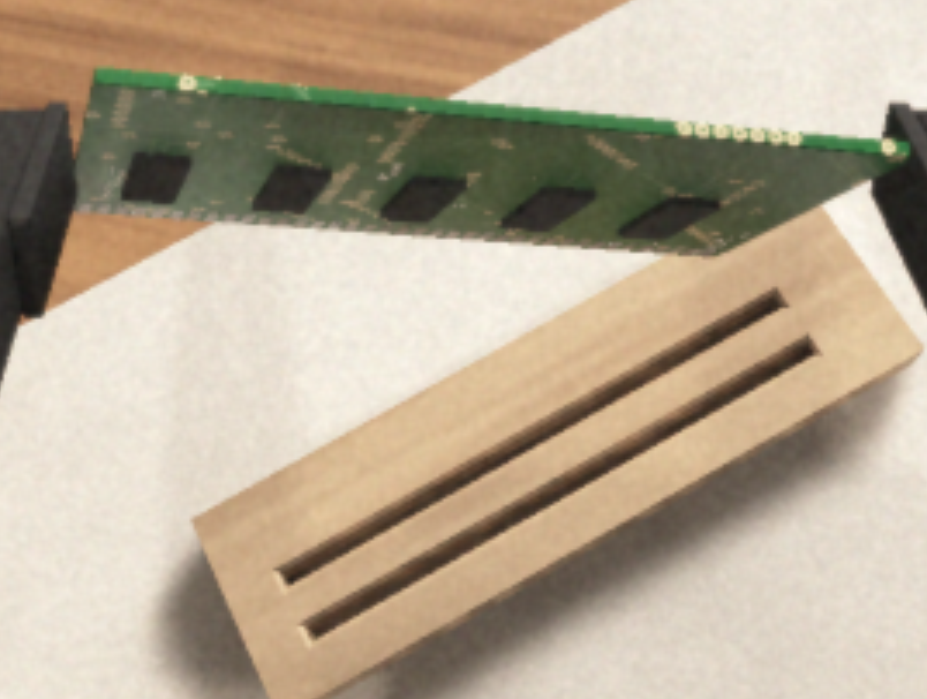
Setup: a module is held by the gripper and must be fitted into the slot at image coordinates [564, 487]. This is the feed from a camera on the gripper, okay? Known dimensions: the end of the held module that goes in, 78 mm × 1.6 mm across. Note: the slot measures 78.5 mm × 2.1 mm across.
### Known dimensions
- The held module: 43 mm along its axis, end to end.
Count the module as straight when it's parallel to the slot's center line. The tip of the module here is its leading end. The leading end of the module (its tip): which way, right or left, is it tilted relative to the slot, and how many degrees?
Left, 21.2°
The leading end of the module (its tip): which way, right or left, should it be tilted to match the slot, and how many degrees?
Right, 21.2°
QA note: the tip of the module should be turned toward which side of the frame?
Right
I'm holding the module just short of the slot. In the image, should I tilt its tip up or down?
Down
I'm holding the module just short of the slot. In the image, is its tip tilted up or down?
Up
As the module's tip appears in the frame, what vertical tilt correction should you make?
Tip tilted down
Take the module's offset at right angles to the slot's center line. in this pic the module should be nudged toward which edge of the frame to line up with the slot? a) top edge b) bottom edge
b
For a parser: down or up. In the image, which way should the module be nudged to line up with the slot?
down
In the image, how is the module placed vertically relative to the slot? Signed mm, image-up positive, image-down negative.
+22.3 mm
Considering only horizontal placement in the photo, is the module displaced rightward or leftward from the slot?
It's displaced leftward.
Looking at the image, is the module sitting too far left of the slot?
Yes
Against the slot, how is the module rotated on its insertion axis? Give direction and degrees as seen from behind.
Clockwise 27.8°
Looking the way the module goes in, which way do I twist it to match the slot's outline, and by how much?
Counterclockwise, 27.8°
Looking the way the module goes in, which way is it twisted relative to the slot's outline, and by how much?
Clockwise, 27.8°
